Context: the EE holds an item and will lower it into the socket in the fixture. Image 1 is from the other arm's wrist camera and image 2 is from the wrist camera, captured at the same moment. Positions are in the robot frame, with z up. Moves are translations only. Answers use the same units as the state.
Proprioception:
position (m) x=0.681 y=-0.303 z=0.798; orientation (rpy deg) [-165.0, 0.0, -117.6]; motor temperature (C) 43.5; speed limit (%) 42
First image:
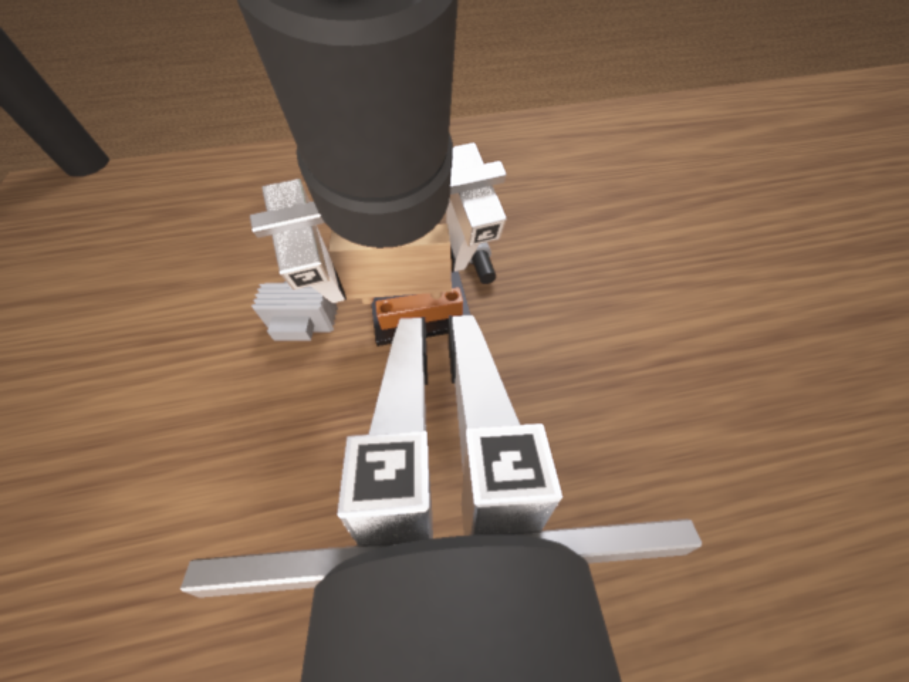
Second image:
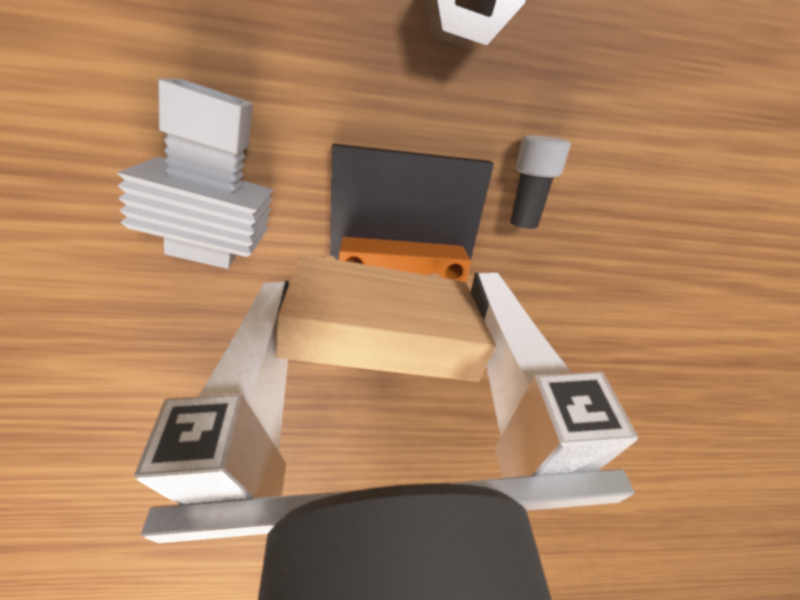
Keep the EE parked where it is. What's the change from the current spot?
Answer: x=0.000 y=0.000 z=0.000
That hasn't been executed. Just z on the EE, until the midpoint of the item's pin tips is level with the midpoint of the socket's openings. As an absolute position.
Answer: x=0.681 y=-0.303 z=0.792
